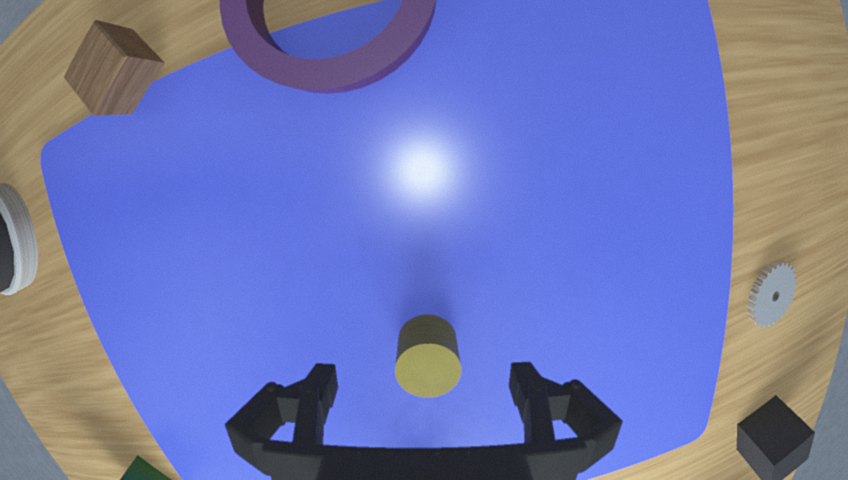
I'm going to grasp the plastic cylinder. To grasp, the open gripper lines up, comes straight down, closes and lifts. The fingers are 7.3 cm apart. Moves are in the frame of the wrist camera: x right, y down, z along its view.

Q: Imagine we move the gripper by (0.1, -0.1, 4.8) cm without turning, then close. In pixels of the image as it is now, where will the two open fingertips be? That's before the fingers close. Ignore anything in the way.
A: (356, 345) and (492, 344)

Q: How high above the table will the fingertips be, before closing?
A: 1.5 cm

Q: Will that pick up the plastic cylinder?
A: Yes.

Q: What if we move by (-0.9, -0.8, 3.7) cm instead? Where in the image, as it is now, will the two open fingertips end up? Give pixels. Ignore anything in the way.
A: (334, 336) and (478, 336)

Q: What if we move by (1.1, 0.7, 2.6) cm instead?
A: (370, 372) and (520, 369)

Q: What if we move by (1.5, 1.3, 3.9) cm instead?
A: (382, 374) and (521, 371)
